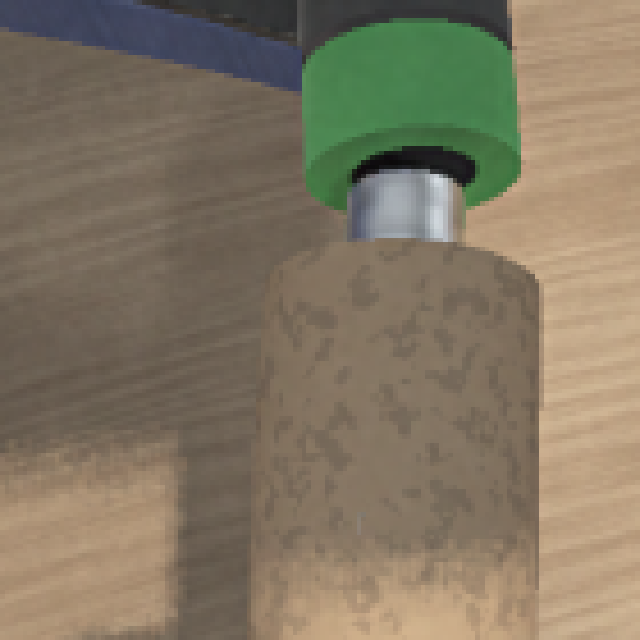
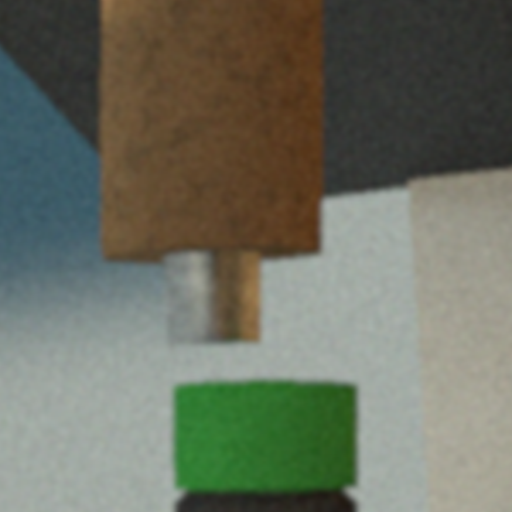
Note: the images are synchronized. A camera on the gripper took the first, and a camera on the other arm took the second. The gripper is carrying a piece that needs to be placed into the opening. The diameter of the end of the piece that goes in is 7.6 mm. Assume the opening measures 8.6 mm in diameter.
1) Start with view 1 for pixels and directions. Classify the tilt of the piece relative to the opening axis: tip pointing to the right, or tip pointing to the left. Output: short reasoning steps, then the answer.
Tip at (407, 194)
20 mm back along its center line: (396, 490)
If it were straight, that would be at (425, 489)
The difference has a component of 29.6 px to the left
At about 16.44 px/mm, that's 29.6 / 16.44 = 1.8 mm
Its tail end leans asin(1.8 / 20) = 5° that way, so its tip points to the right
Answer: right

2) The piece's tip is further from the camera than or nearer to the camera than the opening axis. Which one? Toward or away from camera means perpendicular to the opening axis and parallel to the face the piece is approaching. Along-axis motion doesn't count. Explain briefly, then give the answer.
View 1: tip at (407, 194), opening at (413, 174)
View 2: tip at (213, 344), opening at (265, 385)
Let g be the gap along the axis, d the offset away from view 1's camera, and s the offset to the right in view 1
s ≈ -0.5 mm
In view 1 it looks 1.3 mm out along the axis: 0.9 g + 0.44 d = 1.3
In view 2 it looks -4.1 mm across the axis (right is positive): 0.98 d + 0.22 s = -4.1
Solving: g = 3.4 mm, d = -4.1 mm
Answer: nearer

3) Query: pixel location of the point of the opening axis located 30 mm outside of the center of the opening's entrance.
(442, 607)

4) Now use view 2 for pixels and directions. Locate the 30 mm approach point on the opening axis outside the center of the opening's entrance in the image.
(270, 21)

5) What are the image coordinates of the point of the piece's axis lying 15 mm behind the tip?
(211, 155)

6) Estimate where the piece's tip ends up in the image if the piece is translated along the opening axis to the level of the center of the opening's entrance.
(213, 386)

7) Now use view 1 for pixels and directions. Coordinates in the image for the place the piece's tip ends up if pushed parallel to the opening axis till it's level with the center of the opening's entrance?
(404, 148)
